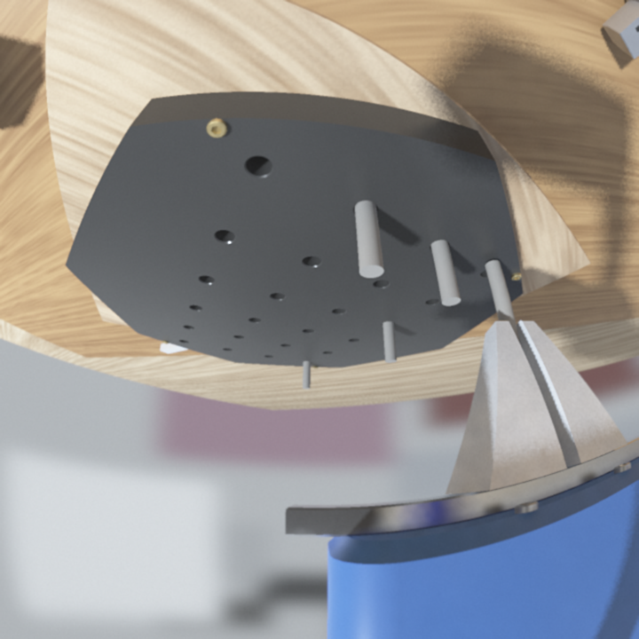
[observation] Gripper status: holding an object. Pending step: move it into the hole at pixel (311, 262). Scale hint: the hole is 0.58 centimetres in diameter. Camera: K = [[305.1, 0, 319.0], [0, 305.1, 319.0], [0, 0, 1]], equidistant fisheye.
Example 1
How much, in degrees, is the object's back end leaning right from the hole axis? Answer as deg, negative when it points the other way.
0
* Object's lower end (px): x=492, y=264
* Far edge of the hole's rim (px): x=315, y=266
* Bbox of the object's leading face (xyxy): [485, 260, 499, 268]
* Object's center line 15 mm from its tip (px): x=503, y=305
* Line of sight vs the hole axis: 57 degrees
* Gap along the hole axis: 2 mm
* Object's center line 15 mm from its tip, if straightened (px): x=503, y=305
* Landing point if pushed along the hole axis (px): x=491, y=260
